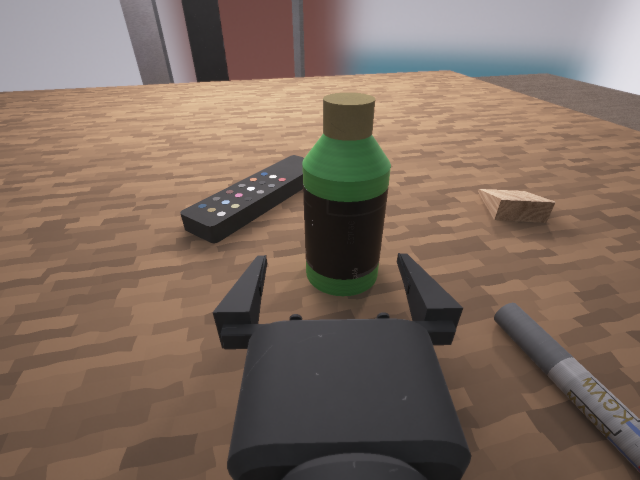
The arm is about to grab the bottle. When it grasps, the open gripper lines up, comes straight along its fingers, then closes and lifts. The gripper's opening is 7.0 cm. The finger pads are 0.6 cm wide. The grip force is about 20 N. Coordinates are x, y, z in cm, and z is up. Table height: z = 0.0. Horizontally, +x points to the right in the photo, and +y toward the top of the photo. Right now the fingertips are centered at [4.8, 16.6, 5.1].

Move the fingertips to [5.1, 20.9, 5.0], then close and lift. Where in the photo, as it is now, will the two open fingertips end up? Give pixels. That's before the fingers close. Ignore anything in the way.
[279, 219] and [388, 217]

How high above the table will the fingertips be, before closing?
5.0 cm

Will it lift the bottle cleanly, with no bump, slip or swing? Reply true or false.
true

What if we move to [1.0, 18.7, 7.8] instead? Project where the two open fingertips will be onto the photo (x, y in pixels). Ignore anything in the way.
[196, 195] and [326, 194]

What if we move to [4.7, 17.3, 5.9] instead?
[264, 239] and [393, 237]

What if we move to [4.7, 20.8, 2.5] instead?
[276, 250] and [378, 248]

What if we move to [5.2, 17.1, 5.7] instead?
[275, 243] and [404, 242]
